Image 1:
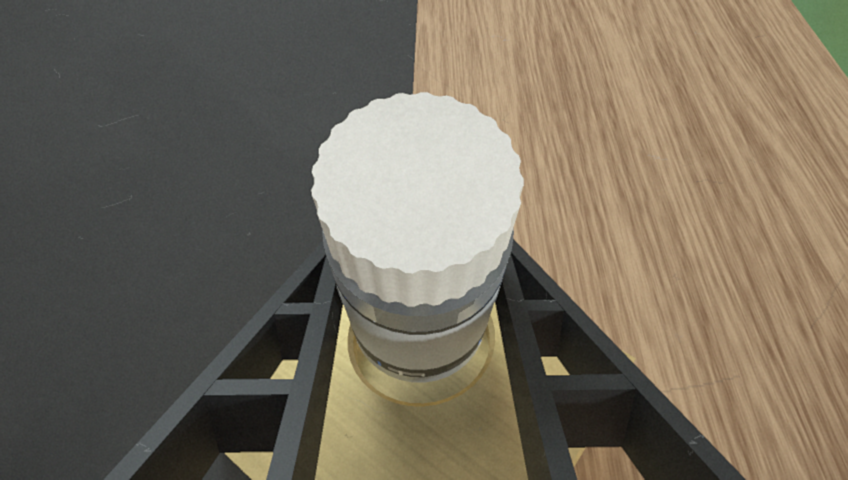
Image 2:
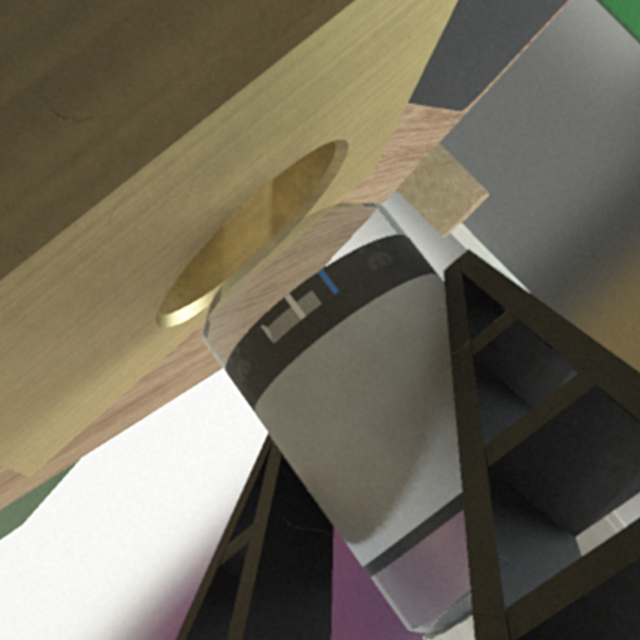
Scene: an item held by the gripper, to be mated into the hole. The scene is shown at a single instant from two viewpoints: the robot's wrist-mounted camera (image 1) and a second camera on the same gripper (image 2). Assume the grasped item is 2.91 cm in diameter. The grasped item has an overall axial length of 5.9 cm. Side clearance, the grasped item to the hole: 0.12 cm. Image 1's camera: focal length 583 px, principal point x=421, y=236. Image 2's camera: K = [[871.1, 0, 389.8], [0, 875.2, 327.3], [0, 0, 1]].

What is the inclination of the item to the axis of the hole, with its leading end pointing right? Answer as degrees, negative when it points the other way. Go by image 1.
-2
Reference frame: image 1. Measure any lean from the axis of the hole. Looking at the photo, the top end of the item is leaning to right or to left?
right
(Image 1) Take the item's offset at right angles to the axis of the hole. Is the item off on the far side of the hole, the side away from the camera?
Yes
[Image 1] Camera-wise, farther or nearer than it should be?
Farther
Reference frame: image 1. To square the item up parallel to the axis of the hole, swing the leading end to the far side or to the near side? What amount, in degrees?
Near side, 12°
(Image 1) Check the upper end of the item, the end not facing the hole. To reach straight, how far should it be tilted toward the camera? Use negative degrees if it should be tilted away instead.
-12°
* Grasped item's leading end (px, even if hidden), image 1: x=419, y=318
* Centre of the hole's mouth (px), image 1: x=420, y=334
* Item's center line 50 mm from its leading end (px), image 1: x=417, y=209
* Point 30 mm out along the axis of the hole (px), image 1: x=410, y=258
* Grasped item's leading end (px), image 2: x=289, y=266
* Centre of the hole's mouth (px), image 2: x=255, y=235
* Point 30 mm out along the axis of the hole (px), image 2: x=418, y=401
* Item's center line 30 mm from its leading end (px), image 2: x=428, y=452
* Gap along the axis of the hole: 5.8 mm
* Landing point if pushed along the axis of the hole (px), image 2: x=258, y=235
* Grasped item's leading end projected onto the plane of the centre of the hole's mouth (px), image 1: x=420, y=331
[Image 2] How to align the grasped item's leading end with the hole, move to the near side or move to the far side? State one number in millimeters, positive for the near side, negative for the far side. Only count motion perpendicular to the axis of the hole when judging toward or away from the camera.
0.9
